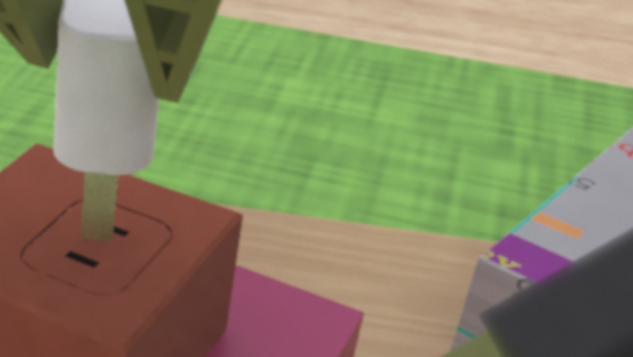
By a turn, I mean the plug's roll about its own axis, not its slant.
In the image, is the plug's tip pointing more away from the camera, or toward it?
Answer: Away
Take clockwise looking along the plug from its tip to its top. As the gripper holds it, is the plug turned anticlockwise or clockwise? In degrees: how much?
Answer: Clockwise, 21.9 deg
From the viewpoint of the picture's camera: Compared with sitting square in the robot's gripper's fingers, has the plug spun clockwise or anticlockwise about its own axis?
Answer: Anticlockwise
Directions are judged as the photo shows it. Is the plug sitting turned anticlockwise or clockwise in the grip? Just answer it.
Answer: Anticlockwise
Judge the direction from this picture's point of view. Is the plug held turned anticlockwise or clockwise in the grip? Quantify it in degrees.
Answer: Anticlockwise, 21.9 deg
